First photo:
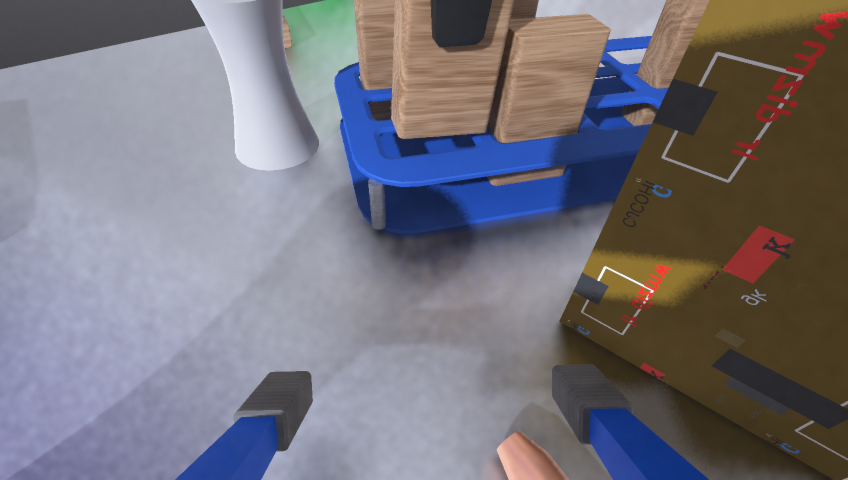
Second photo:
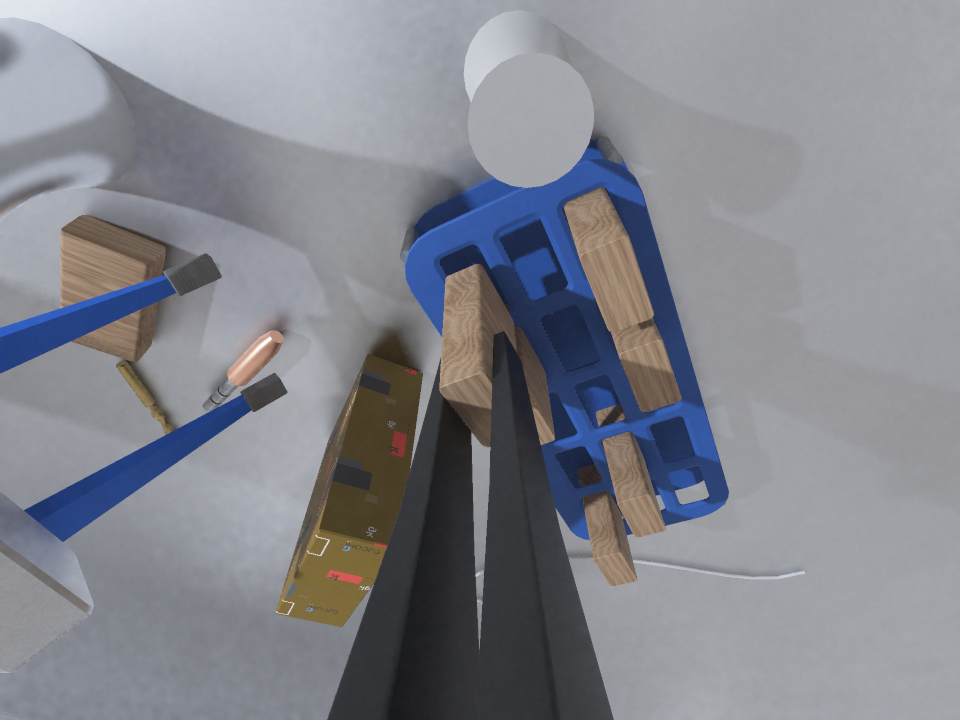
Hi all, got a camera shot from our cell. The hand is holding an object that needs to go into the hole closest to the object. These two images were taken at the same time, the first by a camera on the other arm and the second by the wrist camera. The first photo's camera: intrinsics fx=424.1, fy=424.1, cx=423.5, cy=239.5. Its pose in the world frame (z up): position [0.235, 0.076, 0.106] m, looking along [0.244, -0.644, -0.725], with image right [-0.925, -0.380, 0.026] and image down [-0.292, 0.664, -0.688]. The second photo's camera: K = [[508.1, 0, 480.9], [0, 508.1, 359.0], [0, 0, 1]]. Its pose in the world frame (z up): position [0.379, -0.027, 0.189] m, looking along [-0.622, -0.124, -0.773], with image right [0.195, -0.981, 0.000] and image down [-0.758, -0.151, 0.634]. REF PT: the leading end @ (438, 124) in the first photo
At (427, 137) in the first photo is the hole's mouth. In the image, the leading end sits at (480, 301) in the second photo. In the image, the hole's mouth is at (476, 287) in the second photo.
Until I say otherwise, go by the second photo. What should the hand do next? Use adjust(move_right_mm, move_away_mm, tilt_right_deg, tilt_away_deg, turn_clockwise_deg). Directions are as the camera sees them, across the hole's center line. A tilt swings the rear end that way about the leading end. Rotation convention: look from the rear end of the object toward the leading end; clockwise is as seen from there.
adjust(-1.8, -3.4, -1, -3, 0)
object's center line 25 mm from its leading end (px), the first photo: (447, 51)
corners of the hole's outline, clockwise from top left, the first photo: (378, 130), (464, 120), (478, 144), (386, 156)
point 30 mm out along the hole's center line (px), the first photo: (430, 51)
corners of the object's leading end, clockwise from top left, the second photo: (443, 277), (480, 261), (515, 323), (481, 336)
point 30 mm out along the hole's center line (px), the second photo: (475, 334)
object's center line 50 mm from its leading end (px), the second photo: (484, 399)
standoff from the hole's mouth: 4.5 mm
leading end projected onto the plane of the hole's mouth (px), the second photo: (480, 294)
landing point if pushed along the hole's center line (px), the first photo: (437, 136)
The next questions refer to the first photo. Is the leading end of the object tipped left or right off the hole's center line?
left
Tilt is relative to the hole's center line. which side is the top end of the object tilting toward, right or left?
right
